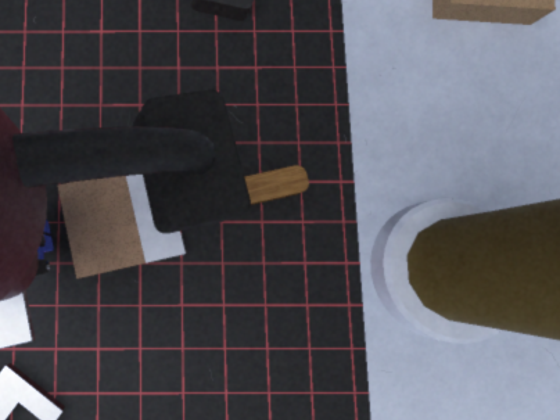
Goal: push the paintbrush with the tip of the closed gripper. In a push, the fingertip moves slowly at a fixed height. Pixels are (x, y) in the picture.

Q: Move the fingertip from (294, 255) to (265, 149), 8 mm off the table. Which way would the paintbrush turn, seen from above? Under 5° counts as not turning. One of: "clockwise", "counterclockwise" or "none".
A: counterclockwise
